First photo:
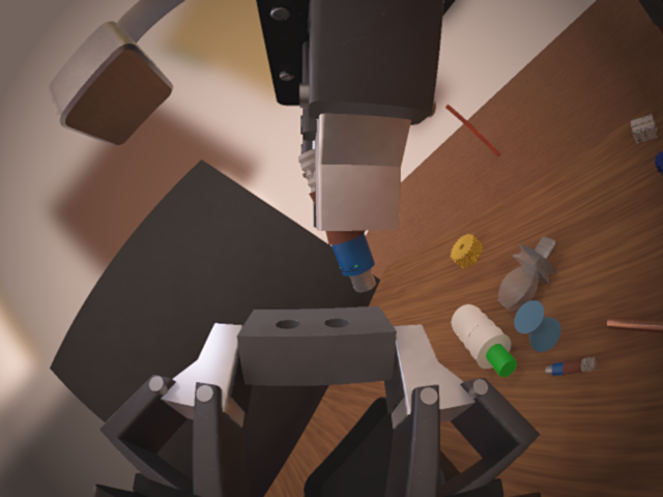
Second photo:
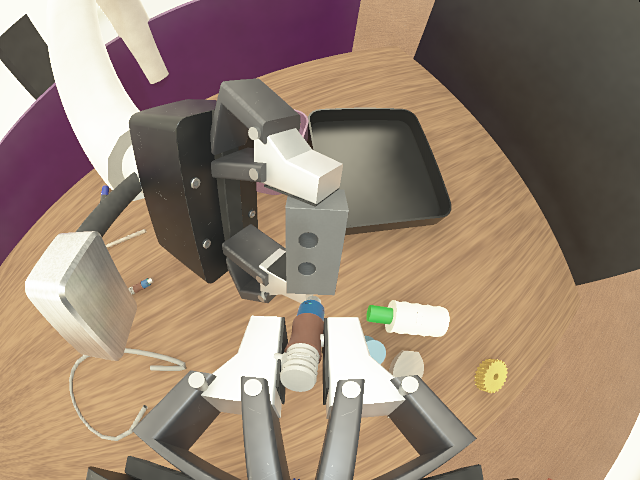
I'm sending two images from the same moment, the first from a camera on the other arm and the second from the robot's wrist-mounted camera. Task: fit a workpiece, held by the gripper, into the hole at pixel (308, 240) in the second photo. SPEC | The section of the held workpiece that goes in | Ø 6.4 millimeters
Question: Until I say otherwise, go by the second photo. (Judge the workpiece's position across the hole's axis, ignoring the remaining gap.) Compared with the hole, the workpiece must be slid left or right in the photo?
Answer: Left
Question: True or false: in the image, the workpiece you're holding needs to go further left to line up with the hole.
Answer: True
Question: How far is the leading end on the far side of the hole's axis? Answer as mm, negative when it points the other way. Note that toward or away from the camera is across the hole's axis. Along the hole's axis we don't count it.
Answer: 23
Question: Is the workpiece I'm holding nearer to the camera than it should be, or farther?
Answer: It's farther than it should be.
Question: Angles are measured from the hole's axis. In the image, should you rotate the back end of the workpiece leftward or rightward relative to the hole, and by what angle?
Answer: Rightward, 6°
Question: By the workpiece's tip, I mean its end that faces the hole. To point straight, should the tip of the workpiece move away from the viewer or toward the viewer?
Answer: toward
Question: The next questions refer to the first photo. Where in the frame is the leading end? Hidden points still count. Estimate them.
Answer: (365, 286)
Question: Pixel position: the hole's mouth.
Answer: (287, 323)
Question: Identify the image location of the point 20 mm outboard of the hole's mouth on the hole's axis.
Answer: (283, 254)
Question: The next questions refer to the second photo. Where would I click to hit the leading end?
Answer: (313, 302)
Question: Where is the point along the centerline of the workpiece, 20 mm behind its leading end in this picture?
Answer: (307, 333)
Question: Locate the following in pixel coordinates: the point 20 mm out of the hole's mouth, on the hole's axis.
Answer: (307, 281)
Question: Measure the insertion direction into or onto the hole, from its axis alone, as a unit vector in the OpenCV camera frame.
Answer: [0.00, -0.63, 0.78]
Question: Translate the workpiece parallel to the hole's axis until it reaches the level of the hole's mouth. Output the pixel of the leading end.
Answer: (313, 284)
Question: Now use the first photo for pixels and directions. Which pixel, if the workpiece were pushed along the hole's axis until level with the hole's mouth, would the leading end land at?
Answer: (364, 317)
